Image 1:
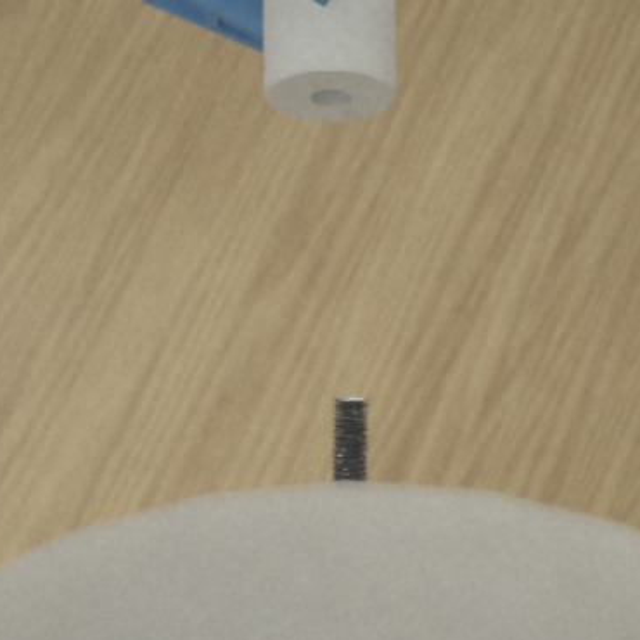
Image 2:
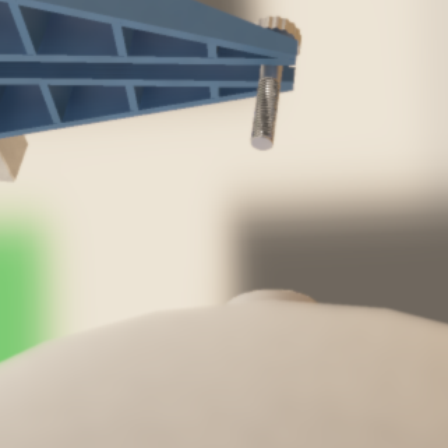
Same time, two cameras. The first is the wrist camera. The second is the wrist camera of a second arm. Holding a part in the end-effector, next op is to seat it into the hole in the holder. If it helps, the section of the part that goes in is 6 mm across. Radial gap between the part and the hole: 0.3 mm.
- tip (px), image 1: [351, 396]
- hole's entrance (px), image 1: [330, 98]
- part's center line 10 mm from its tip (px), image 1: [350, 461]
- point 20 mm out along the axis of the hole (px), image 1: [332, 226]
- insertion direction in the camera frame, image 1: [-0.01, -1.00, 0.01]
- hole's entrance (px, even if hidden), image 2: [271, 310]
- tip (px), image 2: [261, 144]
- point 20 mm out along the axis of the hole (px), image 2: [271, 229]
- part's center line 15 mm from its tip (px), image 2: [267, 97]
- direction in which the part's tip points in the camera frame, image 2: [-0.09, 0.89, -0.46]
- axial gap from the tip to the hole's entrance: 47 mm
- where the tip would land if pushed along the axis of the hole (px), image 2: [261, 315]
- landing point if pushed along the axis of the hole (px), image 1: [347, 92]
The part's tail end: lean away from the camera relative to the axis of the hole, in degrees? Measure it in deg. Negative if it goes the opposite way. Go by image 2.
-2
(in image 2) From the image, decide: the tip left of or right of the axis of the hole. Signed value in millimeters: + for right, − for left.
-2
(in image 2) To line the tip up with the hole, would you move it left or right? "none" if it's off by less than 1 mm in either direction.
right
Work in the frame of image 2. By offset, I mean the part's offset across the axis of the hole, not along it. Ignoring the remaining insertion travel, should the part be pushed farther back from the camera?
No.
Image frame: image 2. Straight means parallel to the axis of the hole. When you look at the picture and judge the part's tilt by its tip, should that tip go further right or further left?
The tip should go further right.
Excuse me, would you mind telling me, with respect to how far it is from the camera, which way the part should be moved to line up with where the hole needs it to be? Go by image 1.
Farther from the camera
